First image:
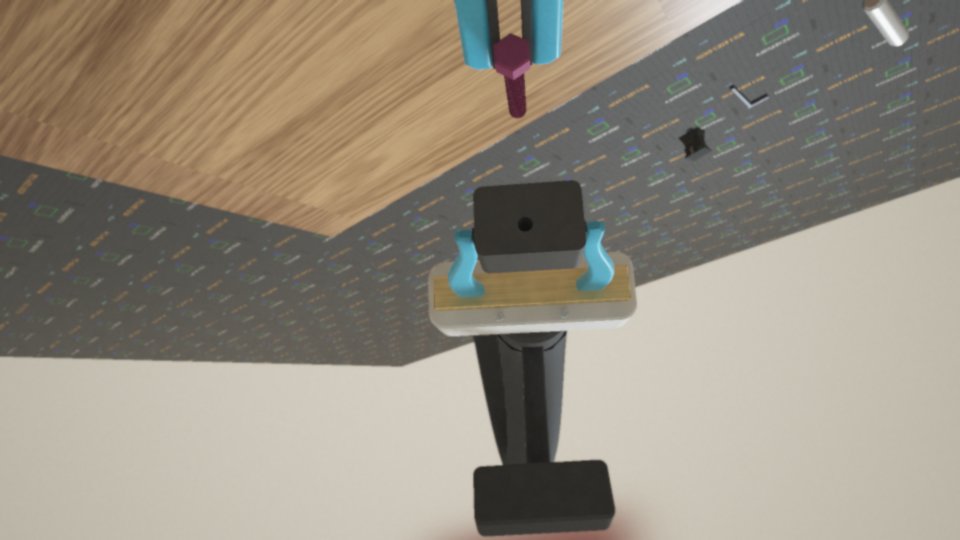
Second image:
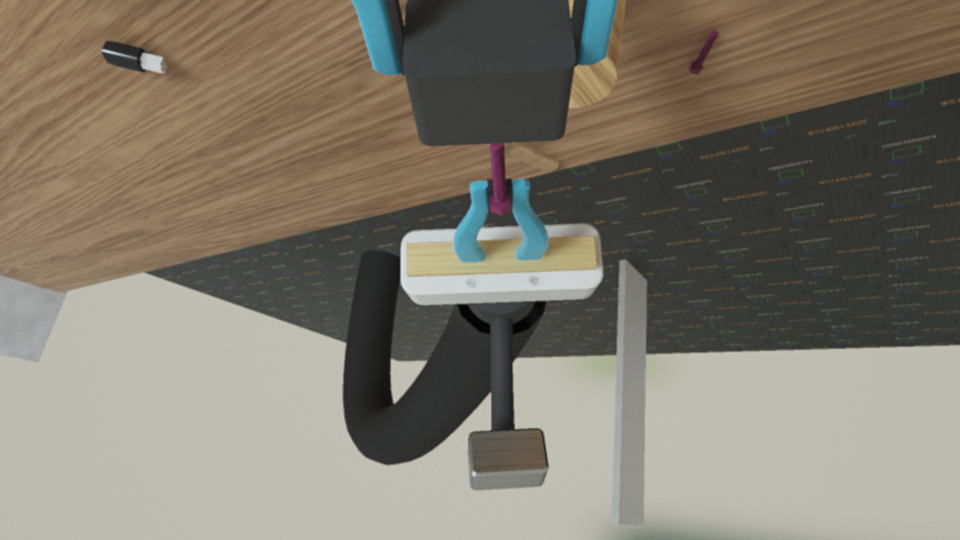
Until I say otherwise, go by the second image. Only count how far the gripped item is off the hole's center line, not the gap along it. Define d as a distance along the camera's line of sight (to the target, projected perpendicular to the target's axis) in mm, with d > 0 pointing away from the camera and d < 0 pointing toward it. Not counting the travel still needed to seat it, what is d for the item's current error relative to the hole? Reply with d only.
20.0
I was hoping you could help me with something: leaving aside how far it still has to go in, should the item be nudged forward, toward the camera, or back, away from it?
forward
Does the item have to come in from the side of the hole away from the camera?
Yes
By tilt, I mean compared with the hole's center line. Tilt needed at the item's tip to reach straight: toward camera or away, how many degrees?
Toward, 9°
